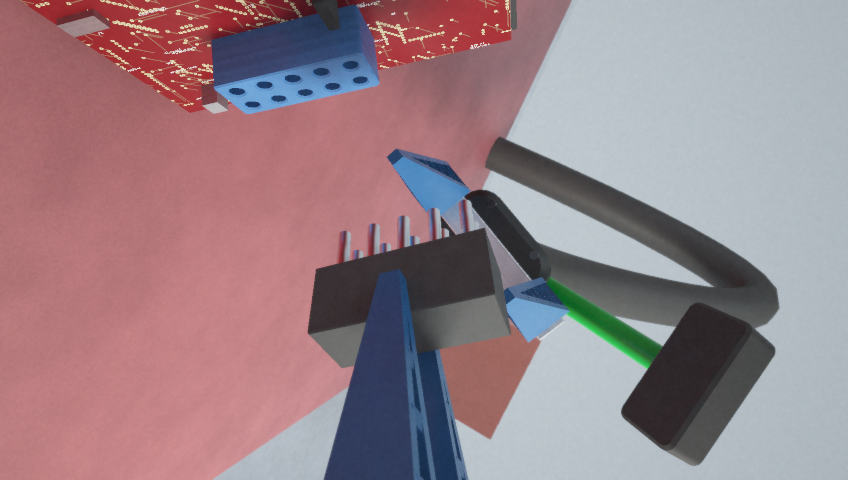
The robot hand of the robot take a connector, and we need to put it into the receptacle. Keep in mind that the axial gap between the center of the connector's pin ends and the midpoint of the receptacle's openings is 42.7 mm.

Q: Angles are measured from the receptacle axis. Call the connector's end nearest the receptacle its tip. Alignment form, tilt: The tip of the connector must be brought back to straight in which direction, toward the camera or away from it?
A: The tip must be brought back 29° toward the camera.
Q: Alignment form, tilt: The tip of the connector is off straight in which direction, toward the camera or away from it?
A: The tip is off straight by 29° away from the camera.
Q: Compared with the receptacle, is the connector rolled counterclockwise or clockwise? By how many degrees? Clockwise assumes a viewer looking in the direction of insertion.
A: counterclockwise, 5°
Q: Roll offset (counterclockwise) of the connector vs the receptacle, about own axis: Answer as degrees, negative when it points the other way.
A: +5
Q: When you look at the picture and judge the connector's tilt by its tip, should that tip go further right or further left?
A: The tip should go further left.
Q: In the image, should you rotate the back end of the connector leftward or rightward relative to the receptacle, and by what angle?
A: Rightward, 7°
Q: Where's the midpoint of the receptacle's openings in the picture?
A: (299, 87)
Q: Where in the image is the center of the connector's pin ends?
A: (408, 230)
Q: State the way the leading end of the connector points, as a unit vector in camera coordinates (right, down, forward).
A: [-0.04, -0.75, 0.66]
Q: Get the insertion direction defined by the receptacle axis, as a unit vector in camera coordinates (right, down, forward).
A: [-0.13, -0.97, 0.20]
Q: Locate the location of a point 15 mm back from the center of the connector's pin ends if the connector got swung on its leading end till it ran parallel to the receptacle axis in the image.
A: (416, 287)
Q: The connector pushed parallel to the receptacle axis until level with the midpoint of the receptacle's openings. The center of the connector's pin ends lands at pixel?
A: (389, 79)
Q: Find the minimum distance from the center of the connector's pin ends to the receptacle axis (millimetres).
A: 24.4 mm
